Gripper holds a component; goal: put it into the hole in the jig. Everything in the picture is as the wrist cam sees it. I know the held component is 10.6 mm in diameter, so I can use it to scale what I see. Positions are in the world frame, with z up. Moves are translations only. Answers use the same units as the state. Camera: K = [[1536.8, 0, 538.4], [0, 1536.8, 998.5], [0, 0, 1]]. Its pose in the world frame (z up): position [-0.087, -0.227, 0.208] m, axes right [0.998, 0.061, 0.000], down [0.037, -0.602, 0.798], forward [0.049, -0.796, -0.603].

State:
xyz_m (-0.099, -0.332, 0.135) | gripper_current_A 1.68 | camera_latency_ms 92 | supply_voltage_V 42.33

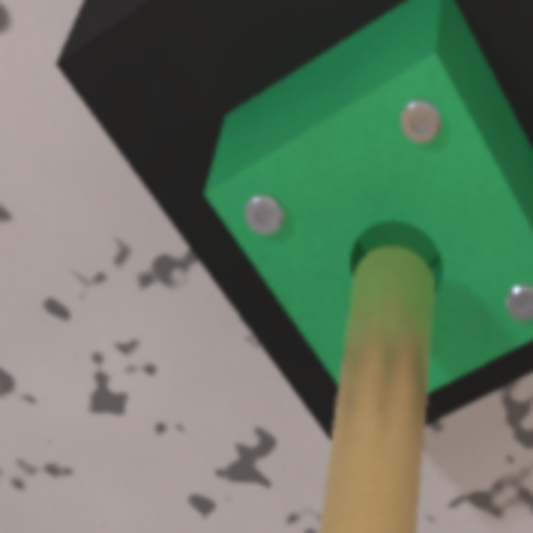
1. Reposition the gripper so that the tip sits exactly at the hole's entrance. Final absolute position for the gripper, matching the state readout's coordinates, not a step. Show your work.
Now at (-0.099, -0.332, 0.135)
Move by (0.000, -0.001, -0.007)
x: -0.099 + 0.000 = -0.099
y: -0.332 - 0.001 = -0.333
z: 0.135 - 0.007 = 0.128
Answer: (-0.099, -0.333, 0.128)
